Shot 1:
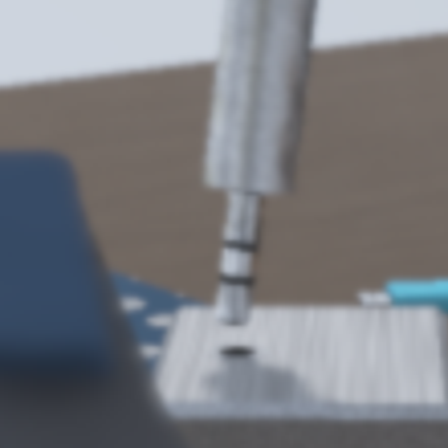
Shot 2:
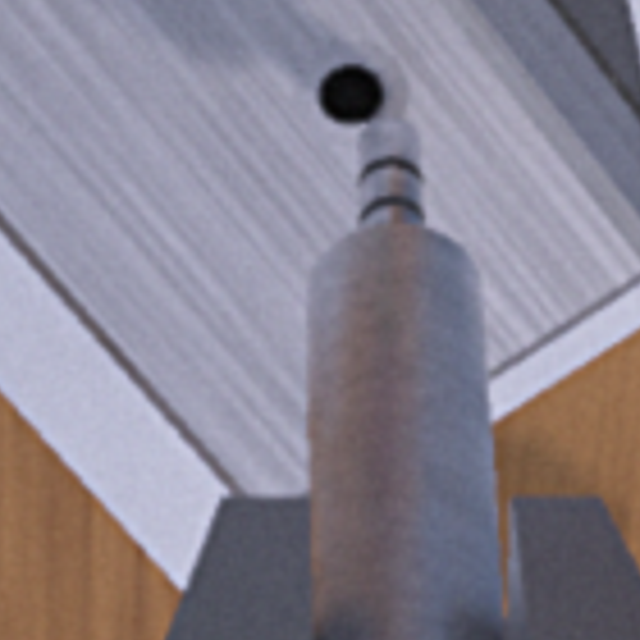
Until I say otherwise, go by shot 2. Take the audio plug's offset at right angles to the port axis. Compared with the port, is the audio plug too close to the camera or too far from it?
Too far
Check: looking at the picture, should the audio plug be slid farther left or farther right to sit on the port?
Farther left
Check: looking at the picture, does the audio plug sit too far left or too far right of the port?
Too far right
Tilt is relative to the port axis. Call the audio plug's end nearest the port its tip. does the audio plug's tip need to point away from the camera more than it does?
yes
